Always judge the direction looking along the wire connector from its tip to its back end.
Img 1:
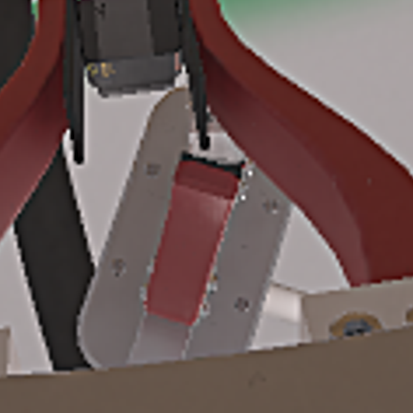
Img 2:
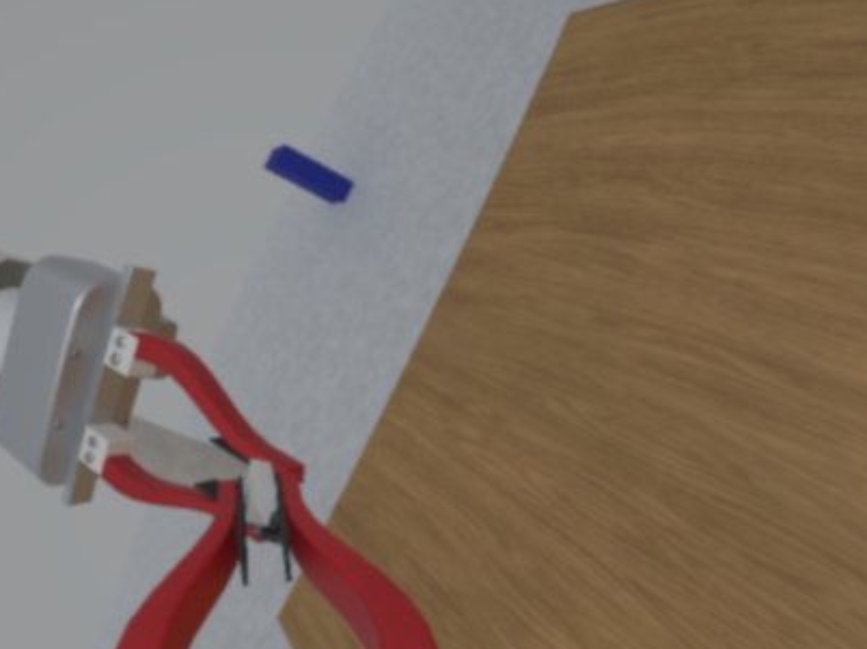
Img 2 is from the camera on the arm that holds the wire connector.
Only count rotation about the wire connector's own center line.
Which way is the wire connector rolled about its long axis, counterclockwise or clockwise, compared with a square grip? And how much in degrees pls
19 deg counterclockwise

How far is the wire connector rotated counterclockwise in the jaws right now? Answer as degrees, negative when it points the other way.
19
